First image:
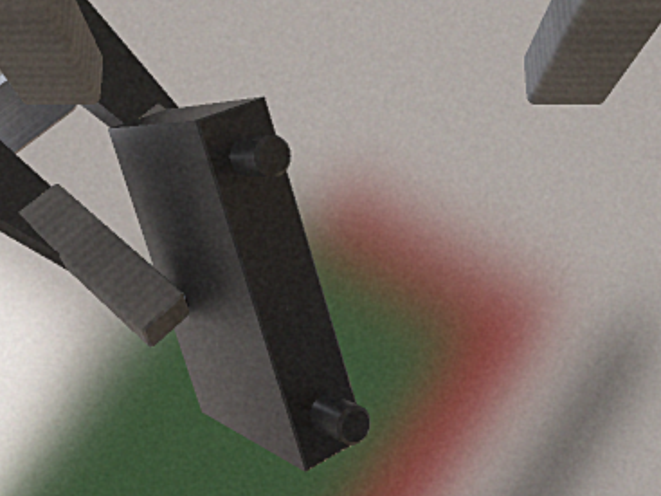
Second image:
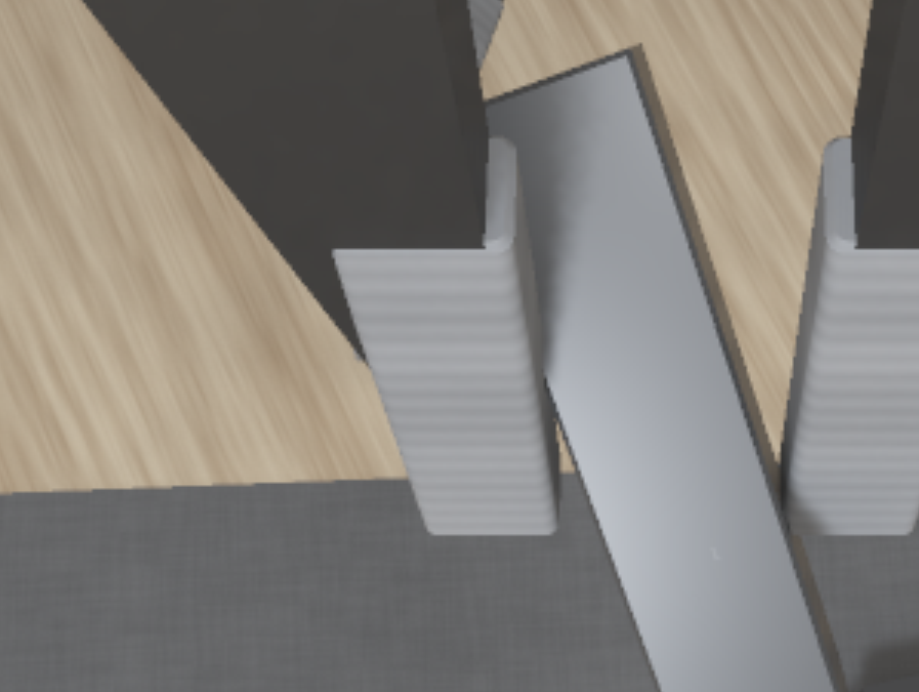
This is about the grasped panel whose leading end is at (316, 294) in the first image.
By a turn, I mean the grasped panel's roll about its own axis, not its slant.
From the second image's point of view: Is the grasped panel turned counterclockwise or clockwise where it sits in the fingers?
Counterclockwise
